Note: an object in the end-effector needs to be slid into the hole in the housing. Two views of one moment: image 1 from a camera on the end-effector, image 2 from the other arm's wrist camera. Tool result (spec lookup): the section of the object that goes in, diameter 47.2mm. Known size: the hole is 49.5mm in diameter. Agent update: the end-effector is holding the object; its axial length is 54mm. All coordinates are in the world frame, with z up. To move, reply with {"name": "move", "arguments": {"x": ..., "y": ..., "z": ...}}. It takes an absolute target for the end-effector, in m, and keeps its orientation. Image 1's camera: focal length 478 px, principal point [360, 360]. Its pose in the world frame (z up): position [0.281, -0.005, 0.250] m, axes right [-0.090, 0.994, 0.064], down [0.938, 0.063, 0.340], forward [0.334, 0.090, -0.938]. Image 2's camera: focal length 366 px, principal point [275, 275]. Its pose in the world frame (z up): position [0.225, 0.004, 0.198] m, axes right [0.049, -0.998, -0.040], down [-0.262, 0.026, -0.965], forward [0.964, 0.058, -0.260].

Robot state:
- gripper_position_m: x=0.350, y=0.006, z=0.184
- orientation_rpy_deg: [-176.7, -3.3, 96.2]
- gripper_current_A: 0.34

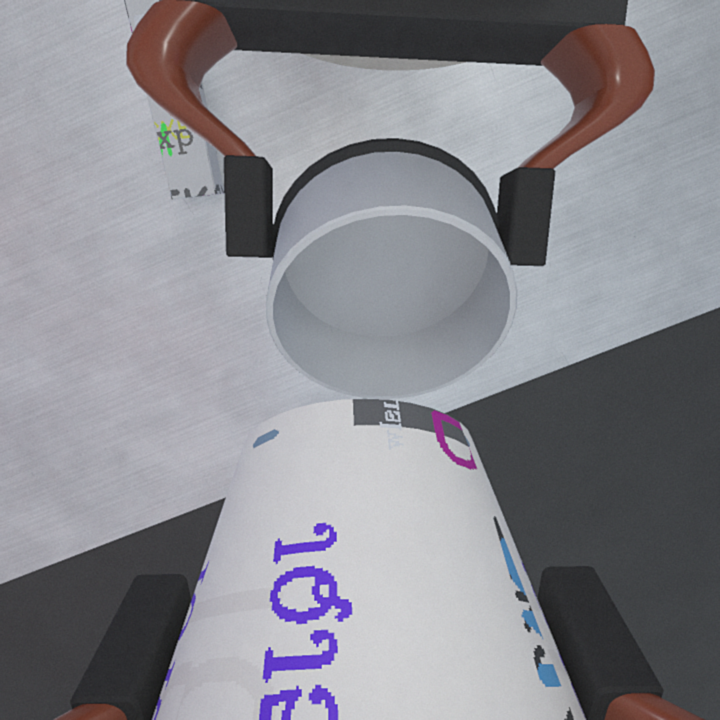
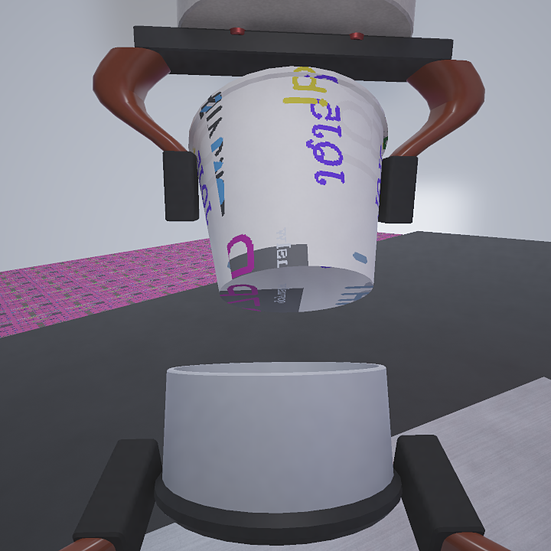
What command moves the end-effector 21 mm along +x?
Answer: {"name": "move", "arguments": {"x": 0.371, "y": 0.006, "z": 0.184}}
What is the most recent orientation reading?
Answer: [-176.7, -3.3, 96.2]
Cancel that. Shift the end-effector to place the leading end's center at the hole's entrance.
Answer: {"name": "move", "arguments": {"x": 0.323, "y": 0.011, "z": 0.174}}
